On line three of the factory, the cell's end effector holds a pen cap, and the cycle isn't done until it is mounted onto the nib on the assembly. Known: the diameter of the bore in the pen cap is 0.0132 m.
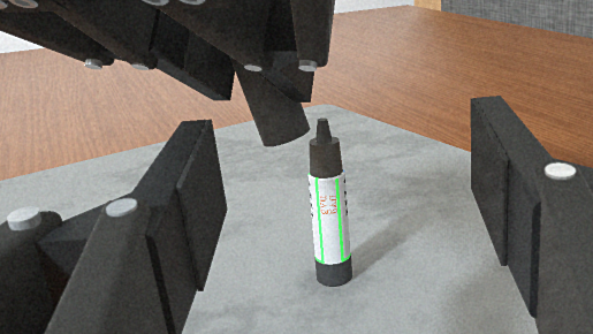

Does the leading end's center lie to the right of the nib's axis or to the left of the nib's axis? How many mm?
12.7 mm left
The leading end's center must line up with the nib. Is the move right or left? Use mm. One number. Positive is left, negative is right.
-12.7
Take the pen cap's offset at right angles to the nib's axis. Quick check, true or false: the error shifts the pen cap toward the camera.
True
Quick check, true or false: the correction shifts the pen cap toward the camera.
False
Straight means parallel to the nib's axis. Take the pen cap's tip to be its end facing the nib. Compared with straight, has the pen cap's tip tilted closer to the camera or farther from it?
Closer to the camera.
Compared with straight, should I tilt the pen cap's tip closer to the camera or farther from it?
Farther from the camera.
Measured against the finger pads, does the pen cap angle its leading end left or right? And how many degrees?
15° right
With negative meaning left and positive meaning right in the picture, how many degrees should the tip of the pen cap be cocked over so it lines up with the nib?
-15°
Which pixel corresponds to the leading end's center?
x=287, y=137
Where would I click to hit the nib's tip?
x=322, y=119
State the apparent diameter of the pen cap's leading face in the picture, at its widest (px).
50
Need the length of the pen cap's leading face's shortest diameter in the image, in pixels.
10
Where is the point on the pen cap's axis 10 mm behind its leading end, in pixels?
x=276, y=109
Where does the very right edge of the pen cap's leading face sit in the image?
x=310, y=129
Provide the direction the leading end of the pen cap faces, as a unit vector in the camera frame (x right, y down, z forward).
[0.32, 0.92, 0.22]
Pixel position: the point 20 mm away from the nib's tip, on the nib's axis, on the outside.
x=318, y=66
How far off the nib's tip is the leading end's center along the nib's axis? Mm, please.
3.0 mm
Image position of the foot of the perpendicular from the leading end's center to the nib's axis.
x=321, y=111
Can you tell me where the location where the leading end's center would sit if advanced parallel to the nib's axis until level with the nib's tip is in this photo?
x=288, y=146
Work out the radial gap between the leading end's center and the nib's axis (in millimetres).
29.7
